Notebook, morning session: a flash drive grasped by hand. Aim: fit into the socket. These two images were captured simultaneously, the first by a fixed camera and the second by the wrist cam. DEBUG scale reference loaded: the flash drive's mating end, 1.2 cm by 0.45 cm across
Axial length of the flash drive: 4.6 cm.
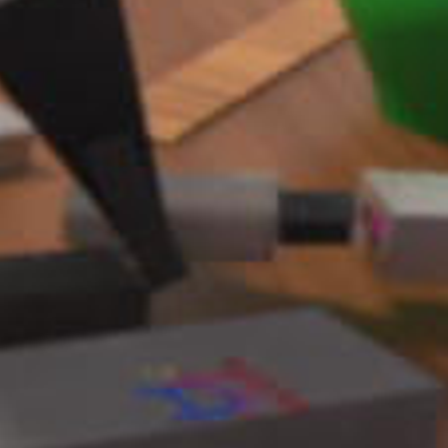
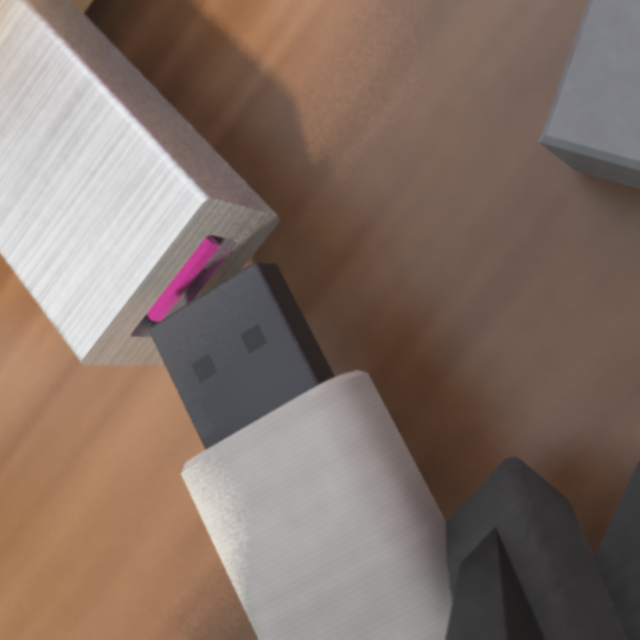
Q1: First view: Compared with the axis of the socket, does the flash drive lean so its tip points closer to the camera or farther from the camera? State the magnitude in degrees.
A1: Closer, 21°

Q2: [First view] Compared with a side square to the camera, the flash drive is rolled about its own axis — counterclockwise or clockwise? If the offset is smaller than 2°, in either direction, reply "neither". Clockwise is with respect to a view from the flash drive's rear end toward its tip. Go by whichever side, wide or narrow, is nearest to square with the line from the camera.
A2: Clockwise

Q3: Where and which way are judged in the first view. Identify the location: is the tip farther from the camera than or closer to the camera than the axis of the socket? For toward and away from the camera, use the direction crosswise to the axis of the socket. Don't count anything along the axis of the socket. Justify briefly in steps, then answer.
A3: The first view: tip at [353, 218], socket at [371, 224]
The second view: tip at [212, 294], socket at [184, 288]
Let g be the gap along the axis, d the offset away from the first view's camera, and s the offset downward in the first view
s ≈ -0.9 mm
In the first view it looks 2.9 mm out along the axis: 0.96 g + 0.29 d = 2.9
In the second view it looks 1.4 mm across the axis (right is positive): -0.71 d + 0.7 s = 1.4
Solving: g = 3.9 mm, d = -2.9 mm
Answer: Closer

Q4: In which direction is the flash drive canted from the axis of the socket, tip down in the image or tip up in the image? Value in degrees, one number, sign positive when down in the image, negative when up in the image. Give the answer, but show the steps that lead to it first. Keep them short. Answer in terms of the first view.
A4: Tip at [353, 218]
30 mm back along its center line: [165, 215]
If it were straight, that would be at [169, 210]
The difference has a component of 5.3 px down in the image
At about 6.38 px/mm, that's 5.3 / 6.38 = 0.8 mm
Its rear end leans asin(0.8 / 30) = 2° that way, so its tip points up in the image
Answer: -2

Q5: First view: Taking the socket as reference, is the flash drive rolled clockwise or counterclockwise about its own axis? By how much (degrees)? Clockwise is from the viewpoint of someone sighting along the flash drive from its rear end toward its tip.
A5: Clockwise, 4°

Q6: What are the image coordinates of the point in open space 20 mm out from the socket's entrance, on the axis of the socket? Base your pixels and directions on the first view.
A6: [250, 219]

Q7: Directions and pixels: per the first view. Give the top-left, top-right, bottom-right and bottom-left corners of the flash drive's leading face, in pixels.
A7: [356, 190], [356, 216], [351, 246], [350, 220]

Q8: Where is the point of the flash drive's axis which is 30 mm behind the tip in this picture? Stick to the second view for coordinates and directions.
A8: [371, 614]

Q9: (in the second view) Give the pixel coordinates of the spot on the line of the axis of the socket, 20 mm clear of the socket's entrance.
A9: [318, 446]

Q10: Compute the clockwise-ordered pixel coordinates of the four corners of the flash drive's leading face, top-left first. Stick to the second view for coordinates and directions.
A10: [146, 328], [255, 260], [276, 261], [172, 326]

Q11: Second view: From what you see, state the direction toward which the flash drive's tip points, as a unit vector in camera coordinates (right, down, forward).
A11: [-0.47, -0.86, 0.20]

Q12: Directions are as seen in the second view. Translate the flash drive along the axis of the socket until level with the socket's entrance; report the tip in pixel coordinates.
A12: [187, 266]

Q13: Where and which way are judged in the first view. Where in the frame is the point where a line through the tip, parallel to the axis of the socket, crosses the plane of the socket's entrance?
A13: [377, 219]
